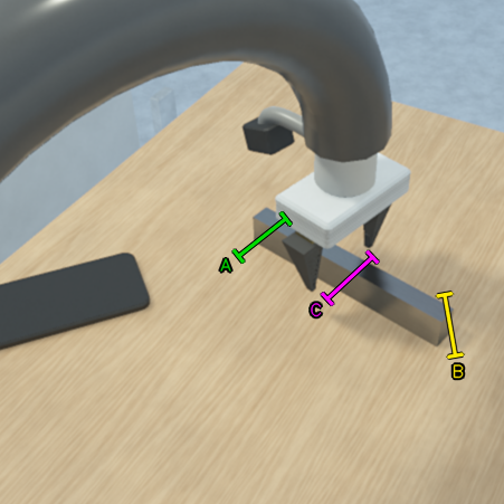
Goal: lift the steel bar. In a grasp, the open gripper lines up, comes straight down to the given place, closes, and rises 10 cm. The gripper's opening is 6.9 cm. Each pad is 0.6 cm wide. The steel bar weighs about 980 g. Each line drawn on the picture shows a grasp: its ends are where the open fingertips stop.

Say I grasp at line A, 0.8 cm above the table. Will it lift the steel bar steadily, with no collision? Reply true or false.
false
